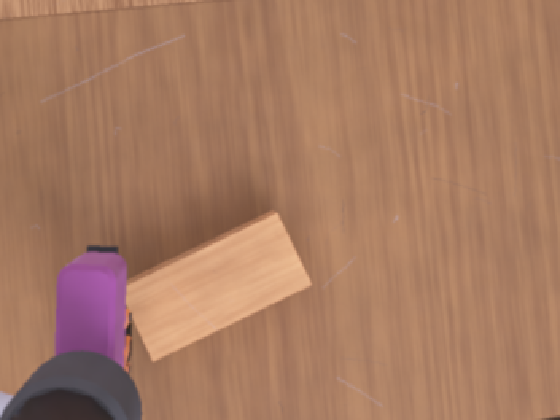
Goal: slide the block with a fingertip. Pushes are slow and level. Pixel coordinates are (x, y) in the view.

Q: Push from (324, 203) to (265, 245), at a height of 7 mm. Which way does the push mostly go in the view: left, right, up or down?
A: left

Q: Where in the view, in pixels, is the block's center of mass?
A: (215, 283)

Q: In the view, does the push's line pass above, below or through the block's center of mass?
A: Through it

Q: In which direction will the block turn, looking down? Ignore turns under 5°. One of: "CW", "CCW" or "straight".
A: straight
